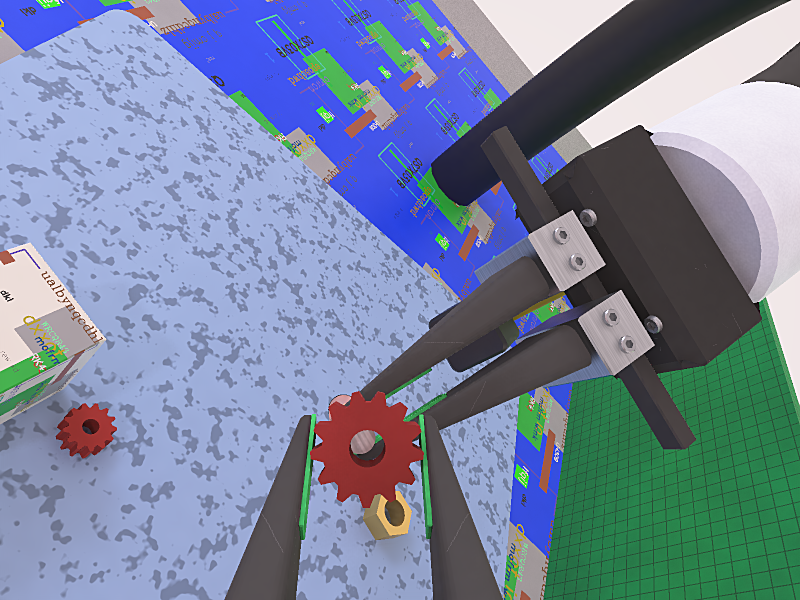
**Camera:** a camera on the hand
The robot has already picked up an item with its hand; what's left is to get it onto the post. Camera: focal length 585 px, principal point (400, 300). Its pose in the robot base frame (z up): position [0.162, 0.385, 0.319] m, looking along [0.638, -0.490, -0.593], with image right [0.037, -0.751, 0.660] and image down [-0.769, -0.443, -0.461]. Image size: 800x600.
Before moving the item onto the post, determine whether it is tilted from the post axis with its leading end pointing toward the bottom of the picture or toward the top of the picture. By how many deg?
0.0°

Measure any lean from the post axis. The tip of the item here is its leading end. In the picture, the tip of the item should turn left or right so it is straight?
left

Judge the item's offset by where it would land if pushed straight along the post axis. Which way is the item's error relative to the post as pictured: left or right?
Right

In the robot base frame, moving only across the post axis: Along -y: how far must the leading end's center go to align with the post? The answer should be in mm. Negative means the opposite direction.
-2

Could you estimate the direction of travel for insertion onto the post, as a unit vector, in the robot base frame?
[0.52, -0.45, -0.73]

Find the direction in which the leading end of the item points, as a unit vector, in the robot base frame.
[0.52, -0.51, -0.69]

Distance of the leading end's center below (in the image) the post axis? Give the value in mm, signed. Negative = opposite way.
1
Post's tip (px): (359, 438)
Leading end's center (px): (367, 443)
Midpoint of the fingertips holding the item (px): (367, 420)
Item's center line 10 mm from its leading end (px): (367, 448)
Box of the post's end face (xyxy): [344, 422, 375, 454]
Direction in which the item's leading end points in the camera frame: [-0.05, 0.14, 0.99]
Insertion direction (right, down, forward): [-0.12, 0.14, 0.98]
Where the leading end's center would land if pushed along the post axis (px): (367, 442)
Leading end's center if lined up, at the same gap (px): (360, 438)
